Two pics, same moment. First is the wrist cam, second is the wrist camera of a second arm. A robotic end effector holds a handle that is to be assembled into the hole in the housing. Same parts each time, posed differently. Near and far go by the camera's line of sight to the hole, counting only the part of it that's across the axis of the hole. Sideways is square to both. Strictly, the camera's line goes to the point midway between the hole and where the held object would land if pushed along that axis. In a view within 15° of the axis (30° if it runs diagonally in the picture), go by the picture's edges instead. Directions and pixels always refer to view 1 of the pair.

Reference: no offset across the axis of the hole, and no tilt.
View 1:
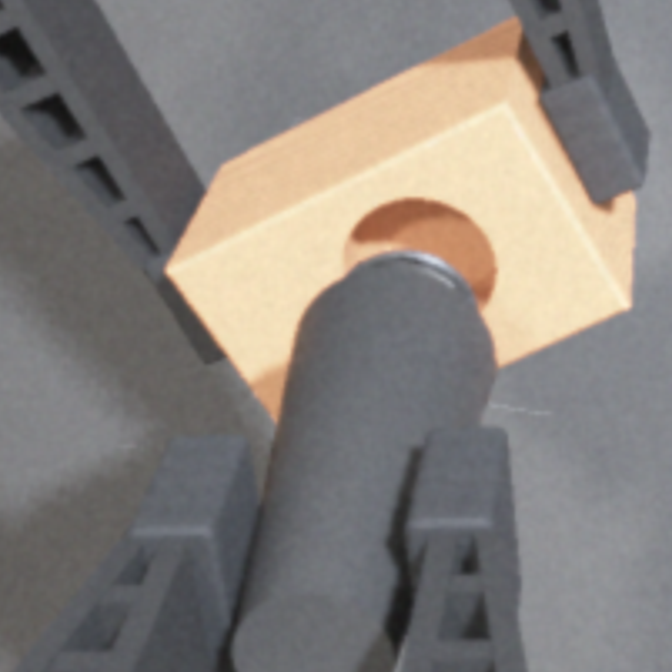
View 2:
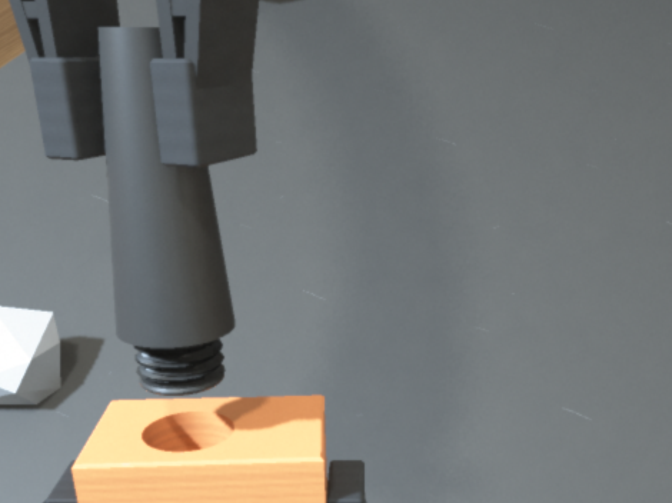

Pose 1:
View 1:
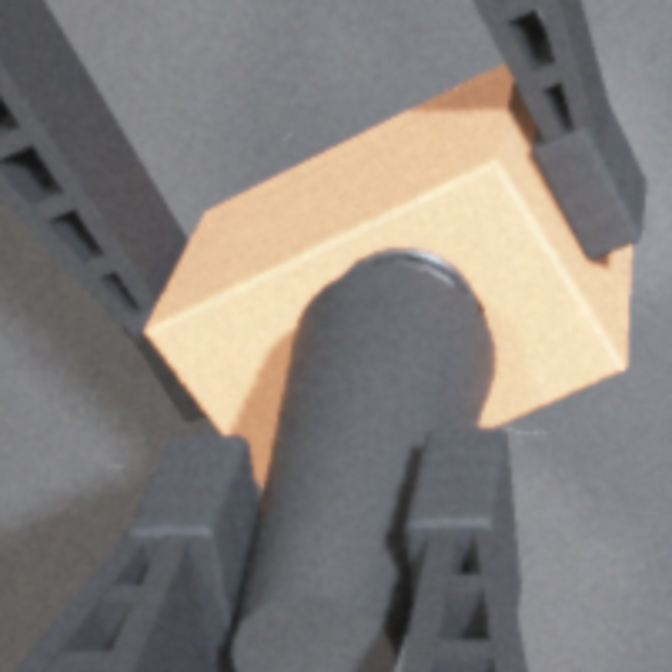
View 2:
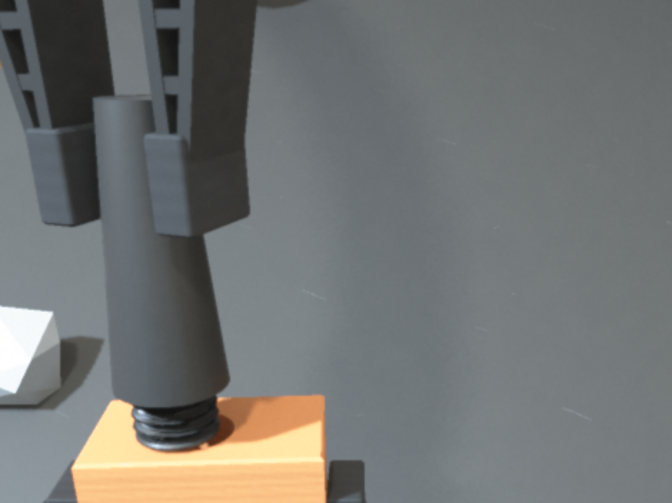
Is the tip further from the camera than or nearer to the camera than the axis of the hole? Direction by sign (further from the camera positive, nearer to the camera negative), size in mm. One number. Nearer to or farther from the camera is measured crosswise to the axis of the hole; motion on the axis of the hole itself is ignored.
-2.7
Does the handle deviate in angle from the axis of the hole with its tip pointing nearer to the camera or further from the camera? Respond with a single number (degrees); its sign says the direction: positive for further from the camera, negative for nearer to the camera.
0
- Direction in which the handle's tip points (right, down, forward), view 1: [-0.01, -0.48, 0.88]
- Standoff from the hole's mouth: 0.7 mm

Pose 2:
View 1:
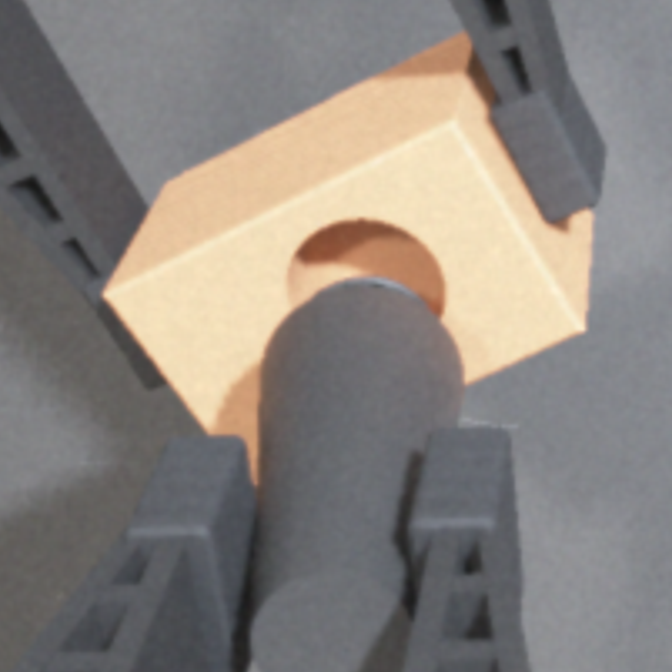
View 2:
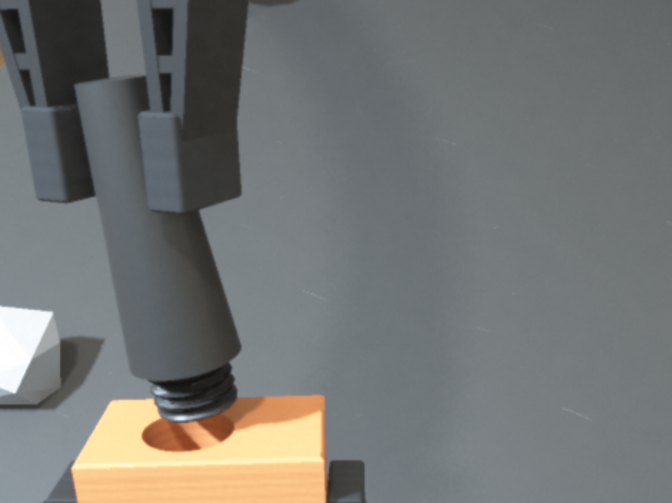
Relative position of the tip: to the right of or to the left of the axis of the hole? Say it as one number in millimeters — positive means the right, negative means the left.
1.6
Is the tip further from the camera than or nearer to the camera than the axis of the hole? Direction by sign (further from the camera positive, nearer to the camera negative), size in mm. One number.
3.8
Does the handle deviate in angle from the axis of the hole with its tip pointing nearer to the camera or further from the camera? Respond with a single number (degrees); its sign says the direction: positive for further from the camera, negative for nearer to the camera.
6
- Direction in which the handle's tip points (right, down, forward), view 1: [-0.12, -0.40, 0.91]
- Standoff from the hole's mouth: 3.6 mm

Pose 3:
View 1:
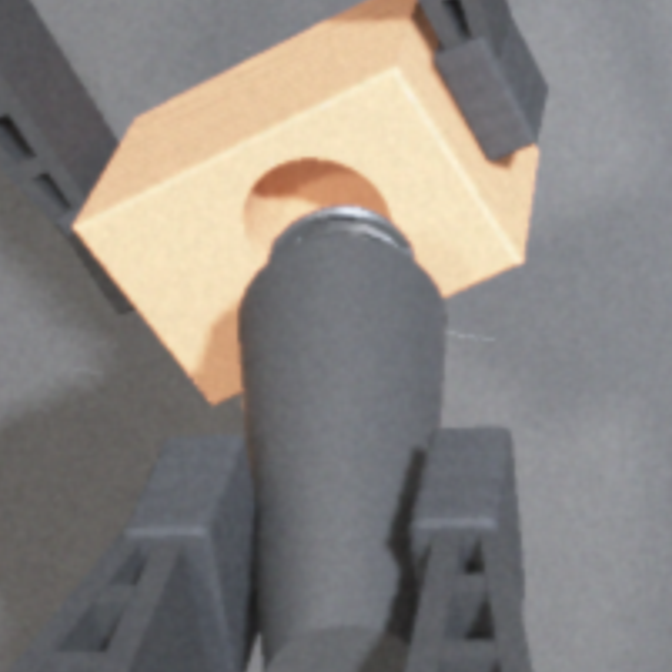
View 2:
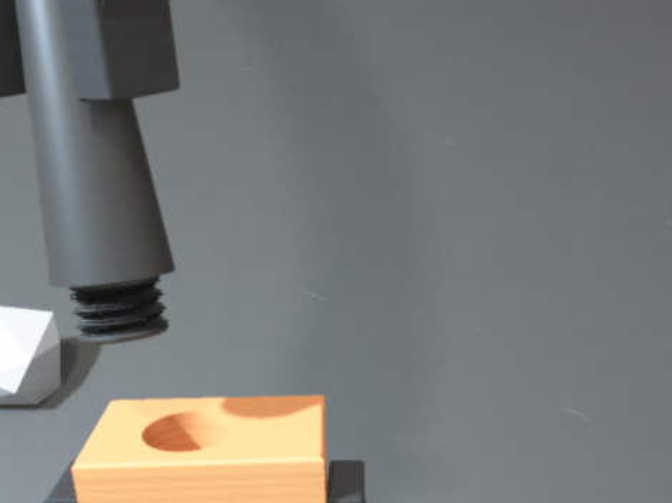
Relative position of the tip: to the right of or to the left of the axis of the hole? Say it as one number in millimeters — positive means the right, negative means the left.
3.9
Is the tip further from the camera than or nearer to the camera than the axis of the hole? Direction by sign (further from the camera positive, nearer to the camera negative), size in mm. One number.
-8.1
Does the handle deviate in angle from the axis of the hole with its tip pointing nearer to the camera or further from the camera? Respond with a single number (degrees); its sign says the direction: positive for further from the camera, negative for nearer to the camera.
-2
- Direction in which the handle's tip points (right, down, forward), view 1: [-0.15, -0.59, 0.79]
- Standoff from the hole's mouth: 20.3 mm

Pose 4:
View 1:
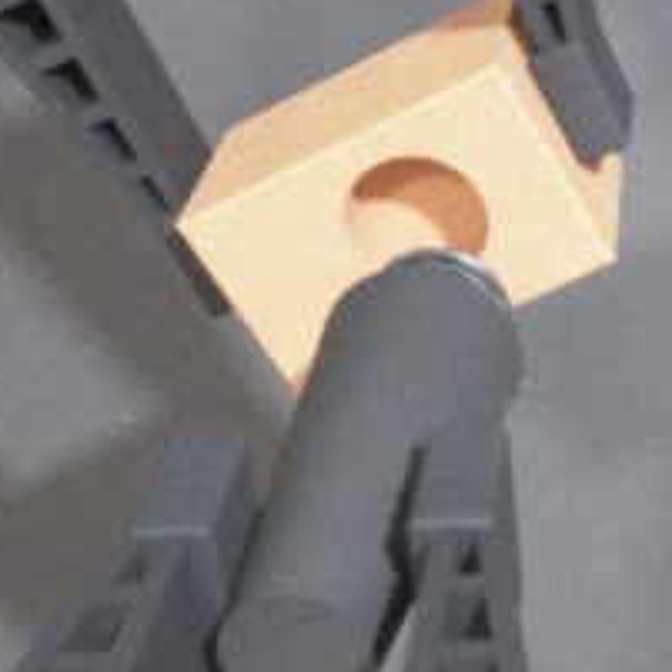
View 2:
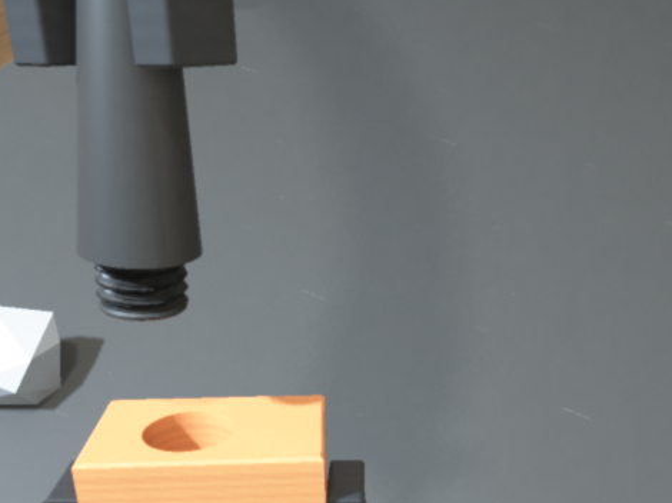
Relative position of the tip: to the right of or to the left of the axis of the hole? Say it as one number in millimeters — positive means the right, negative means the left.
5.2
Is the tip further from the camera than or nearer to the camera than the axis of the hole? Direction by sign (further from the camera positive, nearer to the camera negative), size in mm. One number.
-2.8
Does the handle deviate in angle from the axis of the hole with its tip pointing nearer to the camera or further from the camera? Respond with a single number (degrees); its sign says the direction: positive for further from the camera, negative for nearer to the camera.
-2
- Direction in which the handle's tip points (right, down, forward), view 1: [0.08, -0.48, 0.87]
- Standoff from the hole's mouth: 24.1 mm

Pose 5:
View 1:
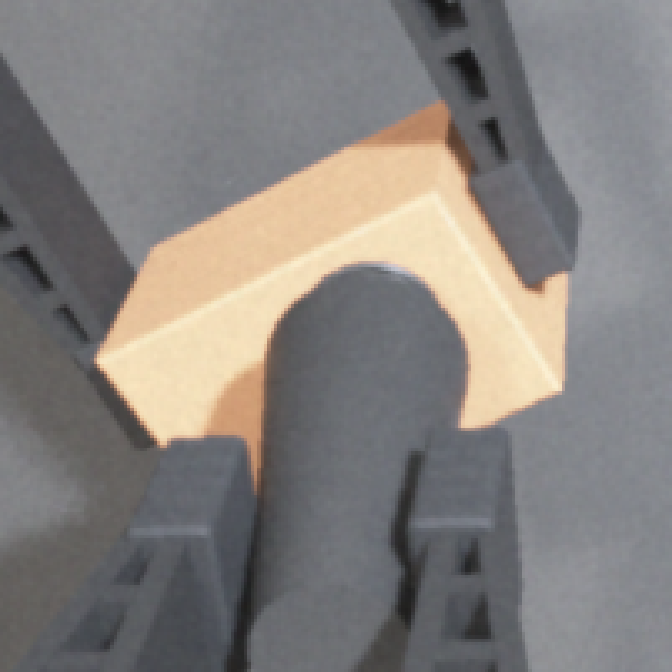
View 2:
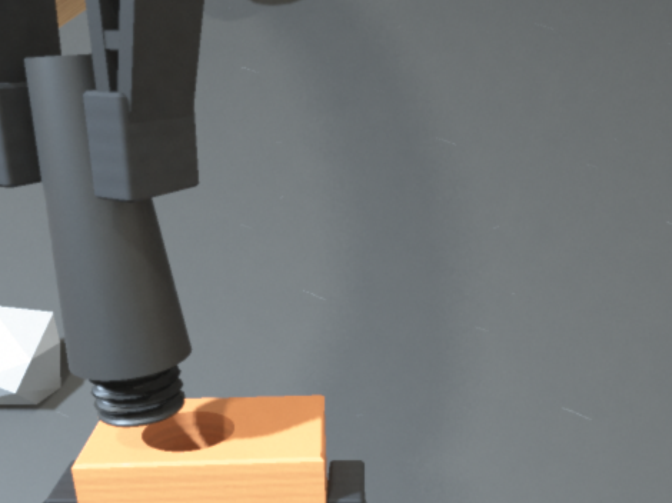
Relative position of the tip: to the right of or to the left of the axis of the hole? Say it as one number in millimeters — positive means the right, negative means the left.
1.6
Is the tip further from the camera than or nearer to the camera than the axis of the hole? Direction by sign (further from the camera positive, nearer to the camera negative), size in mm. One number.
-8.2
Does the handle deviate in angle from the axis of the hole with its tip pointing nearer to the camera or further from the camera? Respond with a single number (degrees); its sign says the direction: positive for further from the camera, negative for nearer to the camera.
2
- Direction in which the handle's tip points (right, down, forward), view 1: [-0.10, -0.44, 0.89]
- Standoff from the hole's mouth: 6.8 mm
